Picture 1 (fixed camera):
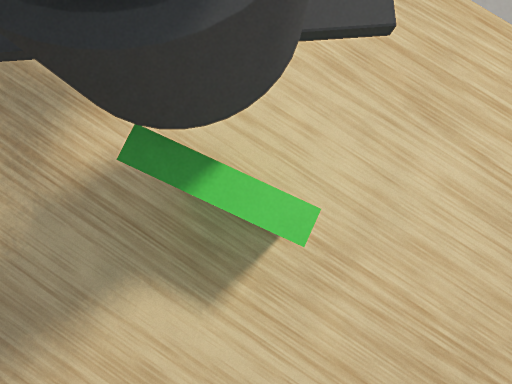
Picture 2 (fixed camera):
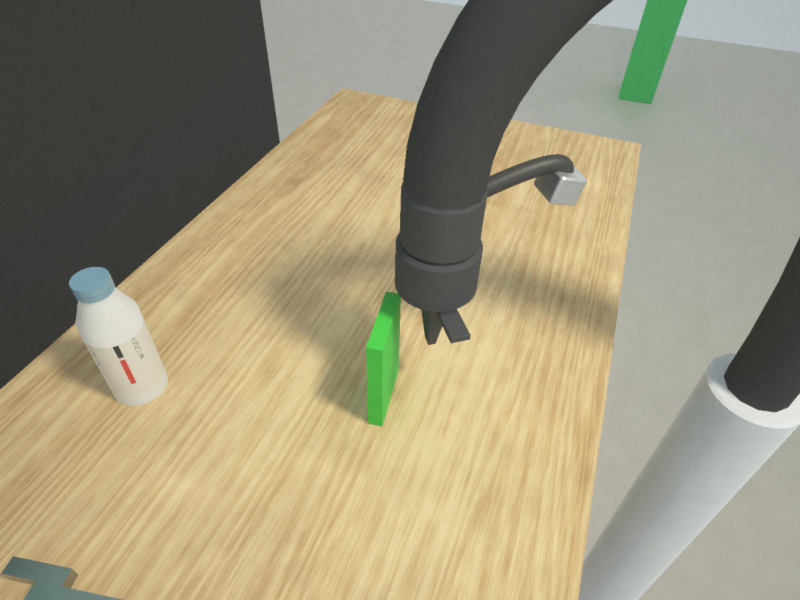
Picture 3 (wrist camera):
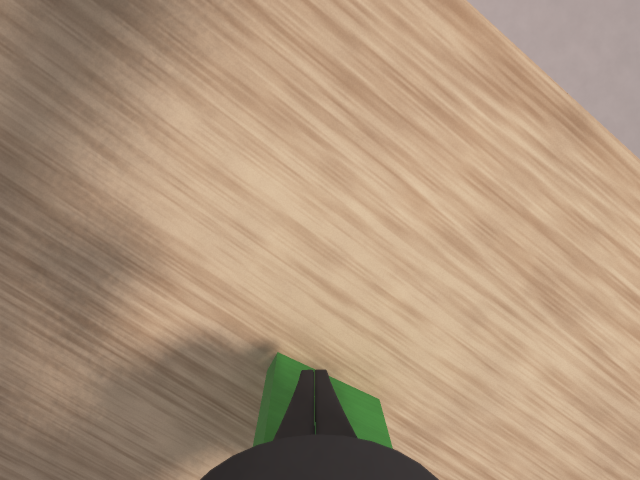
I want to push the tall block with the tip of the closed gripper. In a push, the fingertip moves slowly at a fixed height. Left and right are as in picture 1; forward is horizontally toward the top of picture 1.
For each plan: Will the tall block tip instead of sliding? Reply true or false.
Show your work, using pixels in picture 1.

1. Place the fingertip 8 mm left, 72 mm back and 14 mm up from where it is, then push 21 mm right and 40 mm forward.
Center of mass: (230, 197)
Path: (186, 257) to (238, 162)
The push is 75 mm up, and the edge of the base is 7 mm past the center of mass.
Tipping takes table friction over about 0.1, and most tables have more.
Answer: true
